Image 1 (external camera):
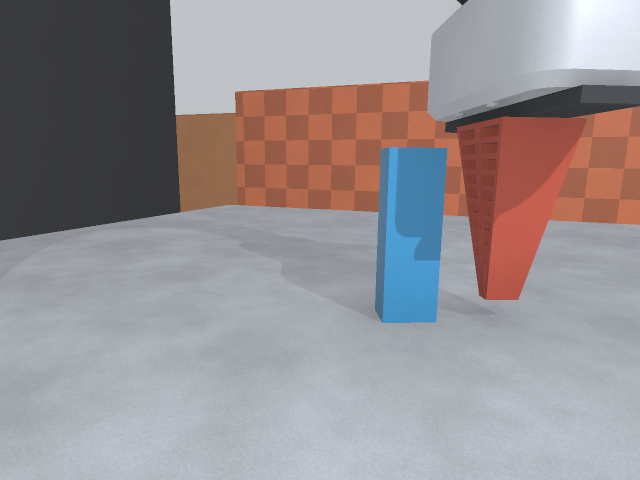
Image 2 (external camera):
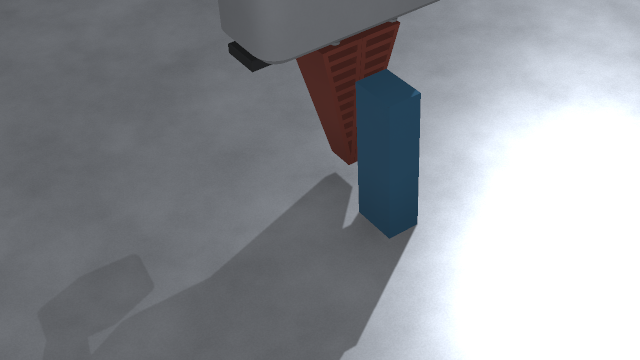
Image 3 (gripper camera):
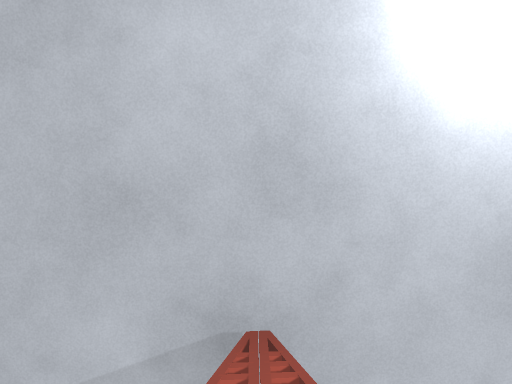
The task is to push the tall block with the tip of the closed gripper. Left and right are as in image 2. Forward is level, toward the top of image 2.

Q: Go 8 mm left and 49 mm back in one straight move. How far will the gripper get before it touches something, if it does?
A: About 22 mm
